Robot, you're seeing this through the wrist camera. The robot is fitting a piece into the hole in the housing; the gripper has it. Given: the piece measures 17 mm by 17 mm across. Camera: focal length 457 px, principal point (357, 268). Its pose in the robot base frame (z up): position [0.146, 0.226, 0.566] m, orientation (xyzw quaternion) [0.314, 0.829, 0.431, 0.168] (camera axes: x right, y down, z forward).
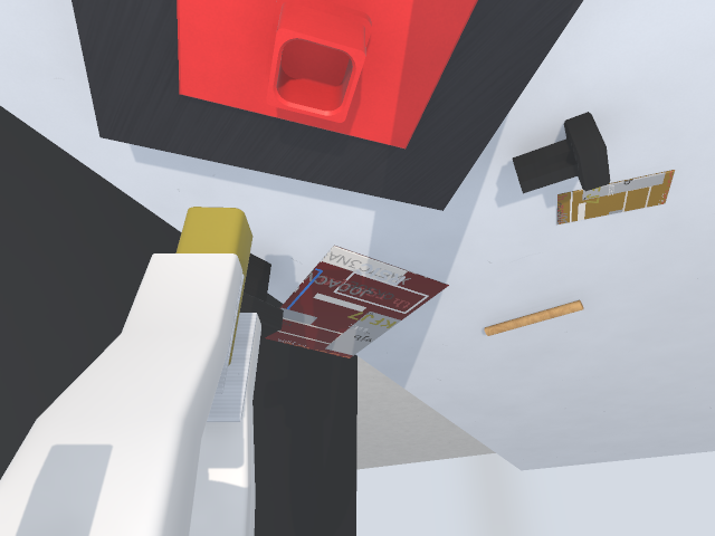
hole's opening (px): (313, 79)
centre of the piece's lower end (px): (221, 222)
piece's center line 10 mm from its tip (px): (215, 250)
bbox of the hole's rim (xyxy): [274, 37, 356, 116]
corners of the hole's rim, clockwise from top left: (284, 37), (356, 57), (338, 116), (274, 100)
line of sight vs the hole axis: 33°
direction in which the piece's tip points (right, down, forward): [0.03, -0.87, 0.49]
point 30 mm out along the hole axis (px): (307, 141)
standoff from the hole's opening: 42.6 mm
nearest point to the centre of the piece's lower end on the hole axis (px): (304, 172)
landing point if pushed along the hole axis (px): (242, 133)

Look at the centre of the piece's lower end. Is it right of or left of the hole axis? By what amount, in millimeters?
left, 20.2 mm

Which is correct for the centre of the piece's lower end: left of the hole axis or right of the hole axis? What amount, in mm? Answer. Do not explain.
left, 20.2 mm

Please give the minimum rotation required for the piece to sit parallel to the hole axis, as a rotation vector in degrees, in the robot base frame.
[3, -5, 0]

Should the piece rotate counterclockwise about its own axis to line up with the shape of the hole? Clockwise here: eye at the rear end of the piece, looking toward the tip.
no

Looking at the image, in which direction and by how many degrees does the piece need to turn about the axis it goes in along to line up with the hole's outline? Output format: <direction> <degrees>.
clockwise 16

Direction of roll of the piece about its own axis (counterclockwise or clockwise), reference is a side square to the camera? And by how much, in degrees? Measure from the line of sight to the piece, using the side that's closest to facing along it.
counterclockwise, 21°

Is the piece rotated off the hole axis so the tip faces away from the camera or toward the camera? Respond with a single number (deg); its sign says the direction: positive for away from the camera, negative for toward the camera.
-6

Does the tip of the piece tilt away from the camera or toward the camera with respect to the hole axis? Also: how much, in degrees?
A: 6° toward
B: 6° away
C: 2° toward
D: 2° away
A

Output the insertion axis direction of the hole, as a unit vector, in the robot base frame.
[0.00, 0.00, -1.00]

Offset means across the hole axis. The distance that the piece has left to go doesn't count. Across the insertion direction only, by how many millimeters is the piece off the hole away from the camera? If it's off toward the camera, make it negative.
+28.2 mm

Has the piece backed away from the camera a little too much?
Yes
